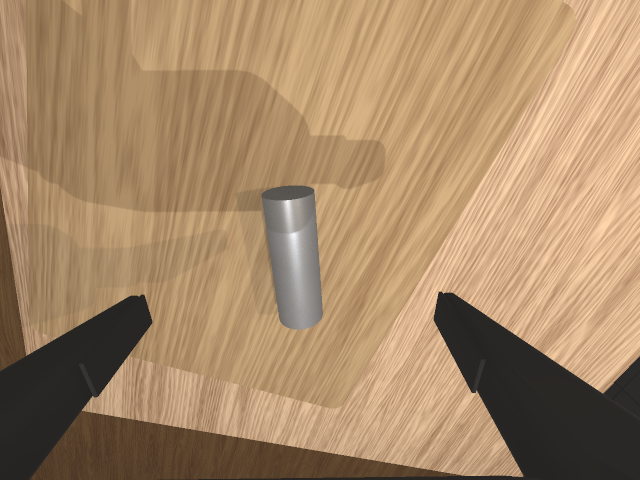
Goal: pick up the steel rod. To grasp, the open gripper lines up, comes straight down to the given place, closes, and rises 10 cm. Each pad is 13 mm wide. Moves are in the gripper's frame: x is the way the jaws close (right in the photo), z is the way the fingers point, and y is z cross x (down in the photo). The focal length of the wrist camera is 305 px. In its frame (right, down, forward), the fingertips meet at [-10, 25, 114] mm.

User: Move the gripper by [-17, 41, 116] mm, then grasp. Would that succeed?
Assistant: Yes.

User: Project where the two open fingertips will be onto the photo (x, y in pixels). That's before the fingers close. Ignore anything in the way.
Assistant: [214, 258] and [352, 257]

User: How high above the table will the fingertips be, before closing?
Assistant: 14 mm
